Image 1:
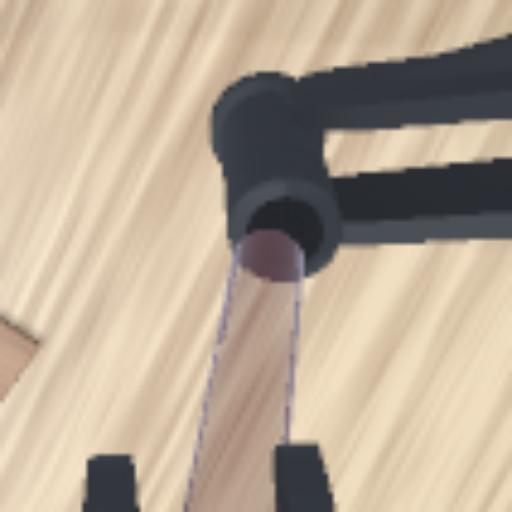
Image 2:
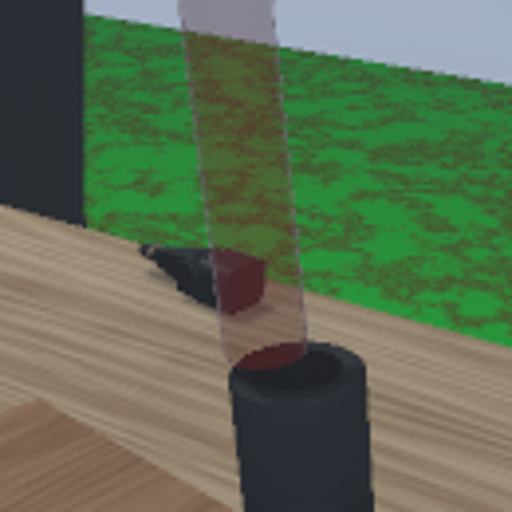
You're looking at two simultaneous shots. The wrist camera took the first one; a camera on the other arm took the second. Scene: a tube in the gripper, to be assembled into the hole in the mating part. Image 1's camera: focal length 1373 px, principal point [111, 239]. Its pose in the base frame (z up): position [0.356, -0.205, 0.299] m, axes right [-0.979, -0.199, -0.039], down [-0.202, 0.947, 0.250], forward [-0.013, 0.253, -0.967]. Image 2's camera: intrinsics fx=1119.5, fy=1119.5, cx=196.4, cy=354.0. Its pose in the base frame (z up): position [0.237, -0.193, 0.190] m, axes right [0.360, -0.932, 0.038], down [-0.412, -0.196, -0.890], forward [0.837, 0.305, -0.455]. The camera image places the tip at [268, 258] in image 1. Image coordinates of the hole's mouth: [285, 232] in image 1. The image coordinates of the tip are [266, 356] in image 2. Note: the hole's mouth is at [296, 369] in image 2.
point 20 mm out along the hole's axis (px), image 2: [279, 175]
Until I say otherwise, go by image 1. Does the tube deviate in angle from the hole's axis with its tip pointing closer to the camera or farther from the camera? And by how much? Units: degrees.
closer, 1°
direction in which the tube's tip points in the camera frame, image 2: [0.13, 0.94, 0.31]
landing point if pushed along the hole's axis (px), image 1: [268, 256]
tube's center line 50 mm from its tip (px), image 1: [234, 503]
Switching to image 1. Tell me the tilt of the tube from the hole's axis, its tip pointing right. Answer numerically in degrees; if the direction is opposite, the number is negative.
7
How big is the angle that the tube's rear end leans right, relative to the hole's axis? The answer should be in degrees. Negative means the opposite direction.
-7
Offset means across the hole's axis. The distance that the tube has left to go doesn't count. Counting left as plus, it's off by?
2 mm
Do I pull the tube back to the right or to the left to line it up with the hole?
right
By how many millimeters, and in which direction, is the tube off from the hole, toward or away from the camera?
3 mm away from the camera
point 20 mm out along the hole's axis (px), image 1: [297, 305]
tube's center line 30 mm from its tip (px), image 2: [231, 54]
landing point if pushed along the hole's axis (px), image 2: [267, 361]
